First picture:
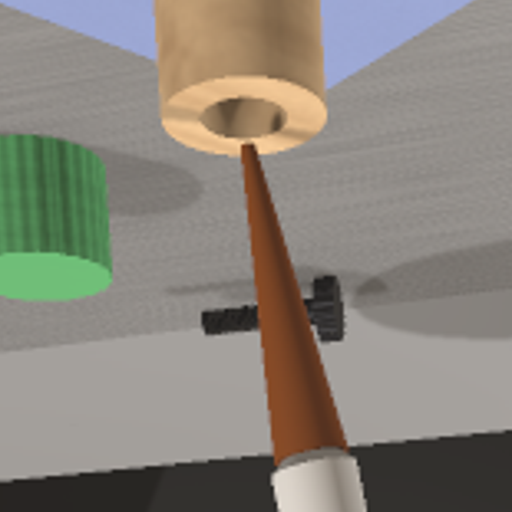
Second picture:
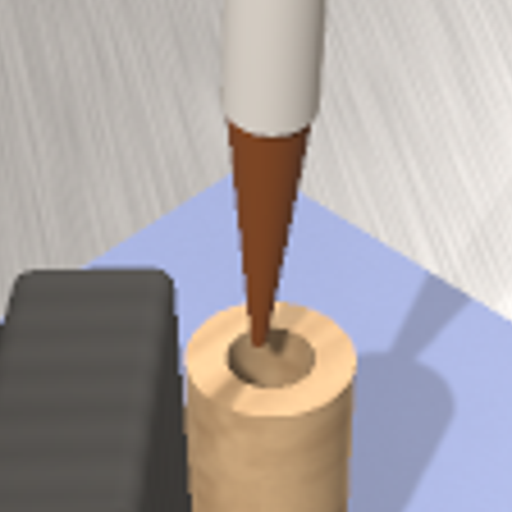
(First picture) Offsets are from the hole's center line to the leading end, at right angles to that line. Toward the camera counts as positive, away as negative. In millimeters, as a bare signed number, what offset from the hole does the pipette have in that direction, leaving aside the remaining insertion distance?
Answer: -0.9
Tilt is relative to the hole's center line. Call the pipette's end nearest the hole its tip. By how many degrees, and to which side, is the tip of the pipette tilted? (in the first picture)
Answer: 8° to the left
